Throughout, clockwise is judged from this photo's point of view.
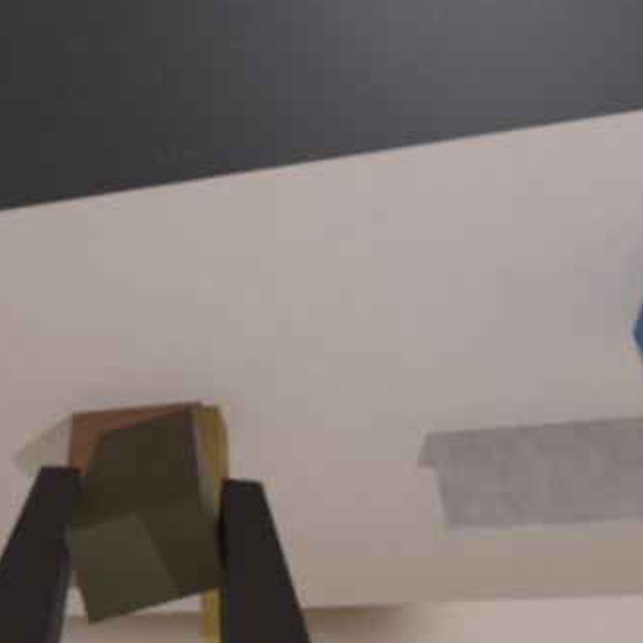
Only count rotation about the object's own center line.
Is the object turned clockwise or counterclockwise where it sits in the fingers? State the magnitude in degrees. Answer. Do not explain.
20° counterclockwise
